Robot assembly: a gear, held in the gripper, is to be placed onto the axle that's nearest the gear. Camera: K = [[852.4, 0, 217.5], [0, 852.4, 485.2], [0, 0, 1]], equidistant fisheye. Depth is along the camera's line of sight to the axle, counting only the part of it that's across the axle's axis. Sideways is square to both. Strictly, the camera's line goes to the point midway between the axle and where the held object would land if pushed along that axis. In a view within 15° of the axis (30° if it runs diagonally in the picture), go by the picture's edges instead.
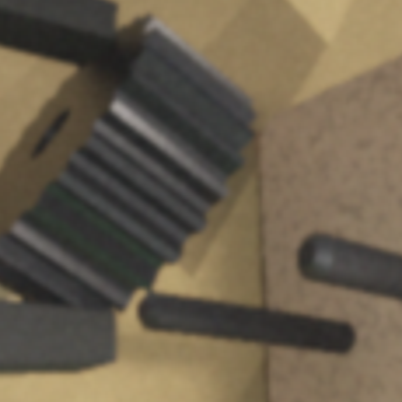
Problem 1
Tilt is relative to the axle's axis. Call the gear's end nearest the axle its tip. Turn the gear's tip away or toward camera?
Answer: away

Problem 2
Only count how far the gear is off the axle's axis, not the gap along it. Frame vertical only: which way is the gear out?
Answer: Toward the top

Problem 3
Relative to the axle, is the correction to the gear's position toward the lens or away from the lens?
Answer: Toward the lens

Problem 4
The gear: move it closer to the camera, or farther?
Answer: Closer

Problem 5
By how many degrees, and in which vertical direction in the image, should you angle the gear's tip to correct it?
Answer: 24° up

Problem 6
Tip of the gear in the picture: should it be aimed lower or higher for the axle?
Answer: higher
